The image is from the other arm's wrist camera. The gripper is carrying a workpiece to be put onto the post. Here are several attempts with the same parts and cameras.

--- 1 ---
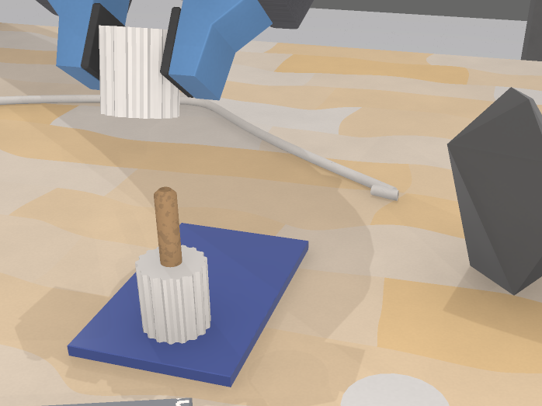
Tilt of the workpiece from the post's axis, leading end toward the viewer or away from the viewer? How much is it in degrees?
13° toward

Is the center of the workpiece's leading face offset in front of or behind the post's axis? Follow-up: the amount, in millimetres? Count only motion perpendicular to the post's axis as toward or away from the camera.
6.8 mm behind

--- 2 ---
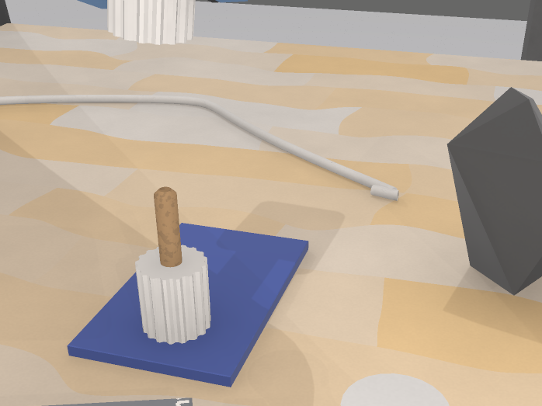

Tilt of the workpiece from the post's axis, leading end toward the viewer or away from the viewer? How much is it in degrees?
3° away

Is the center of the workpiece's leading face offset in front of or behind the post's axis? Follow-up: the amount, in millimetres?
0.1 mm behind

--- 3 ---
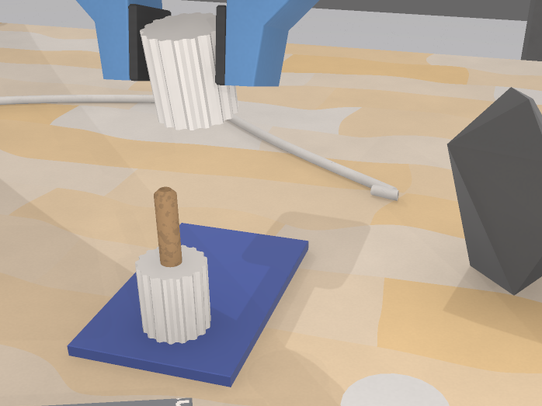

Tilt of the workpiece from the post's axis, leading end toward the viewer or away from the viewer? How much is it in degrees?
4° away

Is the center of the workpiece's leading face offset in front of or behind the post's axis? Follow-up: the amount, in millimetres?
4.1 mm in front

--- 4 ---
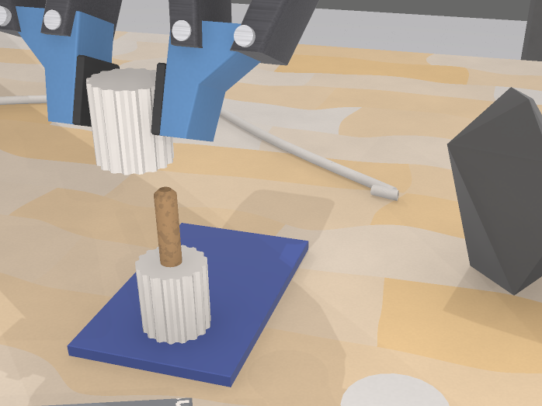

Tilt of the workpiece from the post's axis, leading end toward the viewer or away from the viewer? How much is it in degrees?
0°

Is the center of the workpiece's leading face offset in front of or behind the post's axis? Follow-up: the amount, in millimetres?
3.4 mm behind

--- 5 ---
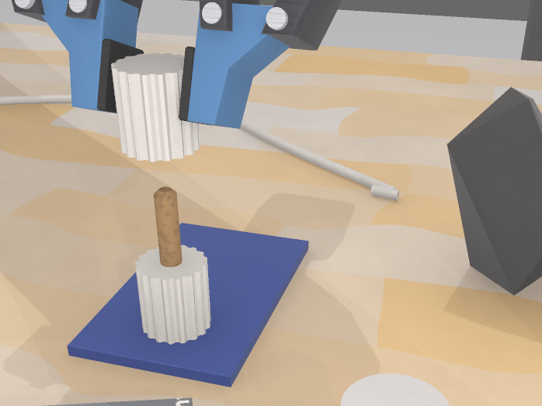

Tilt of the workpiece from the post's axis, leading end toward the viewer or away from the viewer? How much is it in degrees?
0°

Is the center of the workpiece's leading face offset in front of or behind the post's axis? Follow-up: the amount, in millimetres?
0.0 mm

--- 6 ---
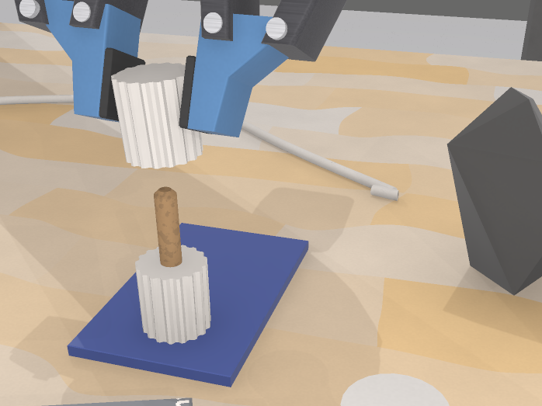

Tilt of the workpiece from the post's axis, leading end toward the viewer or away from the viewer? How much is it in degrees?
2° toward

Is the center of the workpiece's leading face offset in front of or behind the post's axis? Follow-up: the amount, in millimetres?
1.3 mm behind

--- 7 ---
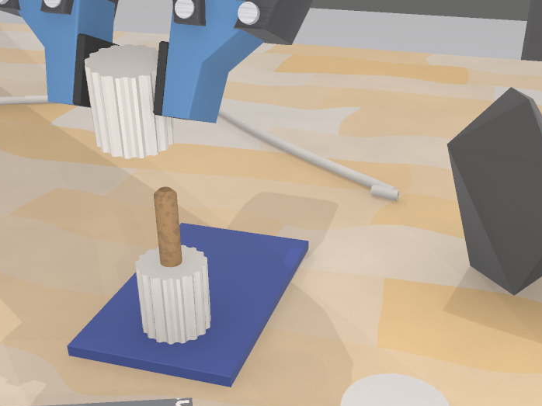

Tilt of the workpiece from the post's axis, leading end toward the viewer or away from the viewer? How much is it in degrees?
9° away

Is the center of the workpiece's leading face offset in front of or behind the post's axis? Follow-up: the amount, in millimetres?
4.1 mm behind

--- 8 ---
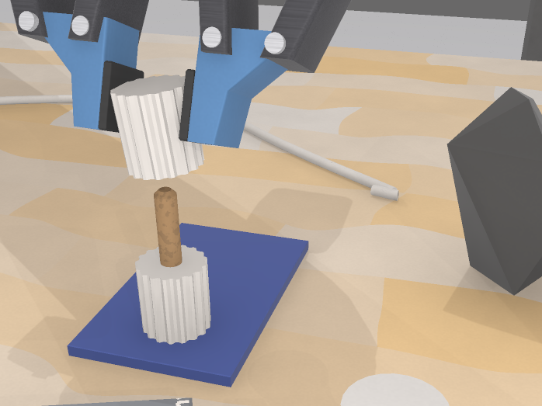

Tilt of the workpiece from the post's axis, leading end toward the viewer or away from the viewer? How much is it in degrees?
4° toward

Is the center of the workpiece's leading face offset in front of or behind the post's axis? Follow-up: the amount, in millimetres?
1.0 mm behind
